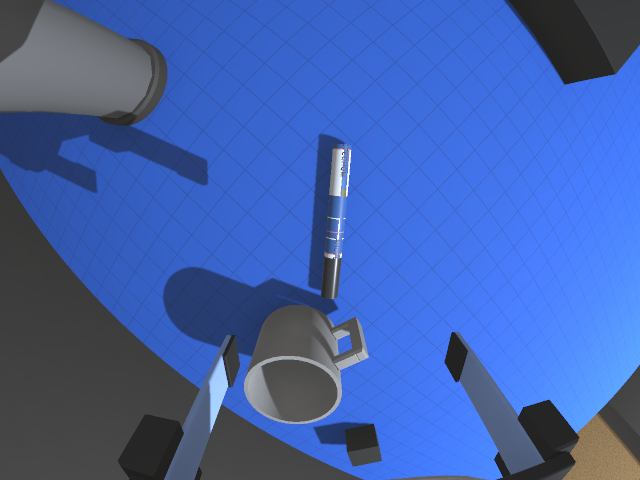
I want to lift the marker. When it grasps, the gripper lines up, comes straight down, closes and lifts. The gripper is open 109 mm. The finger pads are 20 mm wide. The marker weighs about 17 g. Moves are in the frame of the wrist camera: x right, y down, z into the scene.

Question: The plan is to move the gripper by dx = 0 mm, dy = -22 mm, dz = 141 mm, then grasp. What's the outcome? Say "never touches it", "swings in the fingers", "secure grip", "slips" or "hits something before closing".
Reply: secure grip
